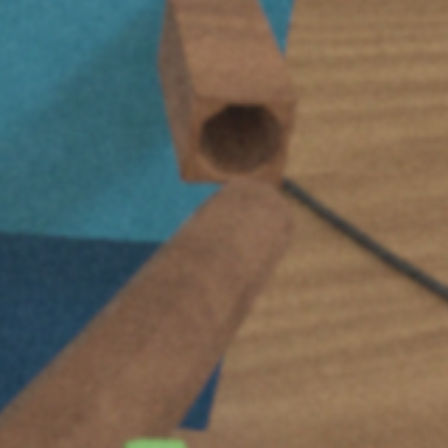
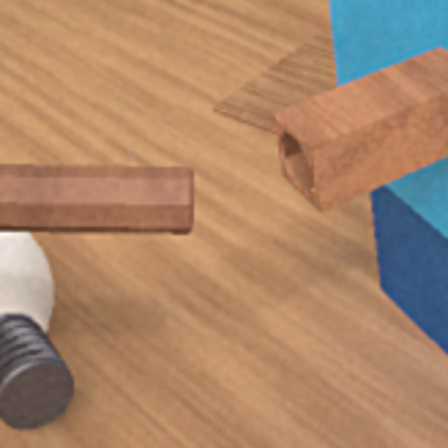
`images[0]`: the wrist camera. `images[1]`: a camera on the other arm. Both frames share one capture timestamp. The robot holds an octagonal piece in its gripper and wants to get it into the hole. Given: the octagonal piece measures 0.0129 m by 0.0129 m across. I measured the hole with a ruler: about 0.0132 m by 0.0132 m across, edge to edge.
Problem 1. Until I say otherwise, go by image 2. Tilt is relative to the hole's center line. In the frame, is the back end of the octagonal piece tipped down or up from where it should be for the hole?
up
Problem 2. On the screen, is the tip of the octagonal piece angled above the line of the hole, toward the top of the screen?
No
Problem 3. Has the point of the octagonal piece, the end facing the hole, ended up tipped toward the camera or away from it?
Toward the camera
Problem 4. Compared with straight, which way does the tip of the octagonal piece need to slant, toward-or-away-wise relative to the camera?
Away from the camera
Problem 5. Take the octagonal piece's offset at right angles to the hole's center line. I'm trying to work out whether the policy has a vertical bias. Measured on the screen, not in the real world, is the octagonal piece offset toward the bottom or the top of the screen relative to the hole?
Top
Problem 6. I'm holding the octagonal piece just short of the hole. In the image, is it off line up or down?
up
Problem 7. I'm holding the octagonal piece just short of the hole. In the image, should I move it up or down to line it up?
down
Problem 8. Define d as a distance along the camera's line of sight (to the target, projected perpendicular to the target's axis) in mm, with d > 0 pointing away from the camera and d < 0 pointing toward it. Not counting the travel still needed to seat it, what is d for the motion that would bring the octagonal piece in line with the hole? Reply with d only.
-1.7
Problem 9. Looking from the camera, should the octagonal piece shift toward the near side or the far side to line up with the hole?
Near side
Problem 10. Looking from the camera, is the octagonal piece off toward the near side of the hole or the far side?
Far side
